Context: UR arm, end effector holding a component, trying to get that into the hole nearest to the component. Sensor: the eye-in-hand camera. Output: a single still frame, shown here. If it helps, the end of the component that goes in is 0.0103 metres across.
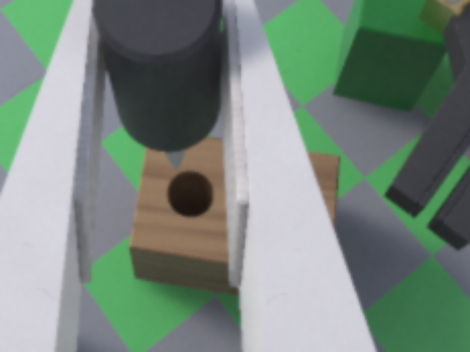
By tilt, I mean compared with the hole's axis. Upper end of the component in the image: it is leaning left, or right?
left
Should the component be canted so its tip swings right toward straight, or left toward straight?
Left
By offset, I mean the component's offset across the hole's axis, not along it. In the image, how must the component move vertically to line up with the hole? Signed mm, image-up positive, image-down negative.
+1.3 mm
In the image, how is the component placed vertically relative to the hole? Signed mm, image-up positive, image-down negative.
-1.3 mm
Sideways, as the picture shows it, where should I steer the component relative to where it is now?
Further right
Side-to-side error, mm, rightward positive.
-3.3 mm
